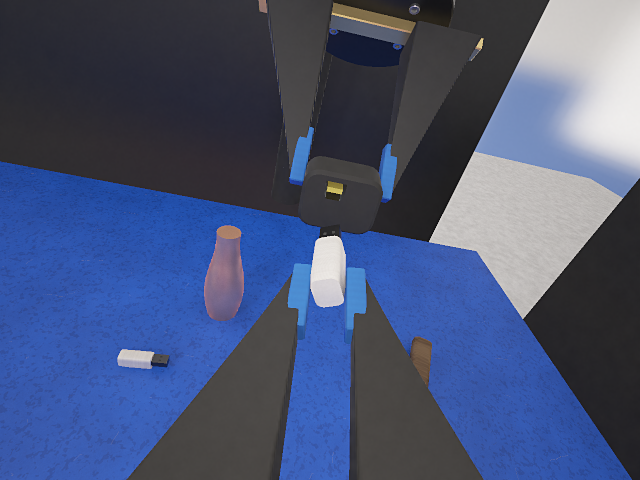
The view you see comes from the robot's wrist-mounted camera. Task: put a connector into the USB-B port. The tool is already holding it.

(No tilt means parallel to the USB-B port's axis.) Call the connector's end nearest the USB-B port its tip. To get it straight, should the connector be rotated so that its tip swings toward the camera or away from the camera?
Toward the camera
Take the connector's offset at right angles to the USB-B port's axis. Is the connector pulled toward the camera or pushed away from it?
pushed
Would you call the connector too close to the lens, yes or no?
No
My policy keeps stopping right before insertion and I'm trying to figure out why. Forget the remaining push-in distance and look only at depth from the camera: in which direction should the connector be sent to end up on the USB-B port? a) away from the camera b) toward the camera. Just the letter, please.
b
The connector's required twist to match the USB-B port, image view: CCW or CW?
CW
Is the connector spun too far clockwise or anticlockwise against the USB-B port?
anticlockwise
